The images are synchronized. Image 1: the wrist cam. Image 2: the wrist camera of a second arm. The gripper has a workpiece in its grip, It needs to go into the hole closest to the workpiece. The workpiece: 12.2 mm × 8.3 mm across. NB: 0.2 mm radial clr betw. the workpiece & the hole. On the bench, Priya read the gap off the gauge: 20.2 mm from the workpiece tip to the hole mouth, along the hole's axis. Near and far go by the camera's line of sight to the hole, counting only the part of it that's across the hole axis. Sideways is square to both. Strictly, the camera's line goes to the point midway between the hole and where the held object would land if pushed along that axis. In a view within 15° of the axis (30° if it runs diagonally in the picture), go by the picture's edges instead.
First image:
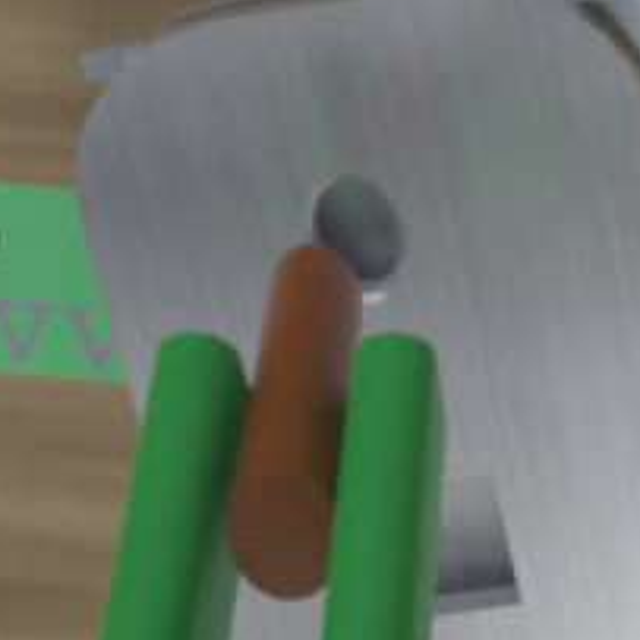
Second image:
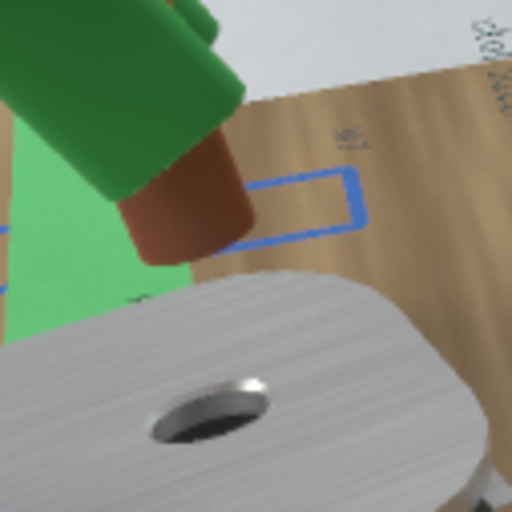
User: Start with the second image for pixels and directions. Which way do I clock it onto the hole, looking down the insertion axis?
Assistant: Counterclockwise

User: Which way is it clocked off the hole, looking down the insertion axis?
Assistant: Clockwise

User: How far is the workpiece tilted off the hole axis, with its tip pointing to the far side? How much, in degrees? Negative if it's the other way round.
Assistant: 5

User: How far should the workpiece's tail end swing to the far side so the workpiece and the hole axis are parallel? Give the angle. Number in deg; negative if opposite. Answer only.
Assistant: 5

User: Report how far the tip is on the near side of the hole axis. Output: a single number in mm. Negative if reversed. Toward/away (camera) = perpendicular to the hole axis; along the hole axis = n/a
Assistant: -1

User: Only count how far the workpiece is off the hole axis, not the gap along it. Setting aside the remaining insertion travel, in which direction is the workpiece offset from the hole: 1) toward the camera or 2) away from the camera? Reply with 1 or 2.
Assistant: 2

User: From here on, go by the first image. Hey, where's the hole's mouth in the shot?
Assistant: (355, 239)

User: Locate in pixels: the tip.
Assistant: (315, 302)

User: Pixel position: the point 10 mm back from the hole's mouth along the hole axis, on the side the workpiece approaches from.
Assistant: (340, 282)

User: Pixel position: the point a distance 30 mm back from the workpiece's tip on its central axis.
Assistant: (286, 531)

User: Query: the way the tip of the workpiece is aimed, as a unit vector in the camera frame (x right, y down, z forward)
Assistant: [-0.08, -0.49, 0.87]

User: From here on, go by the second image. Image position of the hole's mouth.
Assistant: (209, 411)

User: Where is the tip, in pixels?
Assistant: (198, 236)

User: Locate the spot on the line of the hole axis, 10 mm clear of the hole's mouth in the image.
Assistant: (191, 330)

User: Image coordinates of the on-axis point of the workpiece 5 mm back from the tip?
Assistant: (181, 196)

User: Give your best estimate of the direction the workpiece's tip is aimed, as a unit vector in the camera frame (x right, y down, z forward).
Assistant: [0.17, 0.77, 0.61]

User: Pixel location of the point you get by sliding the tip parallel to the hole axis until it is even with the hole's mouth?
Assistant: (234, 402)

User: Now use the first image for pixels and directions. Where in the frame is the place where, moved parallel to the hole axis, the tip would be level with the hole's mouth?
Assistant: (348, 214)
